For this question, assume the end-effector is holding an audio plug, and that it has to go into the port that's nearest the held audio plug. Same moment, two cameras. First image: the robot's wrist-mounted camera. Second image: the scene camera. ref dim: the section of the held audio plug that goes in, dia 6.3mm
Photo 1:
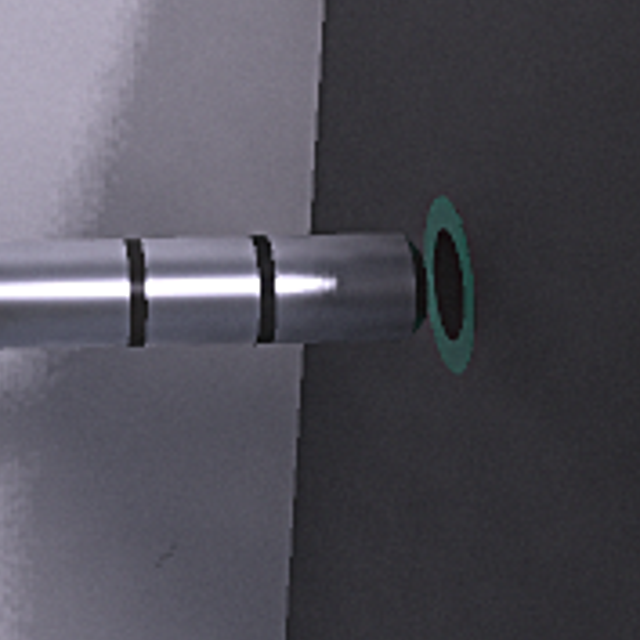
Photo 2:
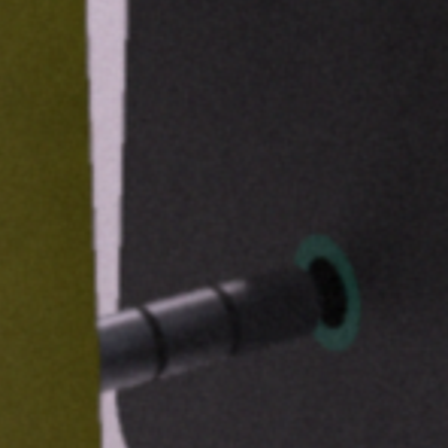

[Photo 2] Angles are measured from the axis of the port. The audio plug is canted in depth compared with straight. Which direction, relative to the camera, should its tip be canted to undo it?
Away from the camera
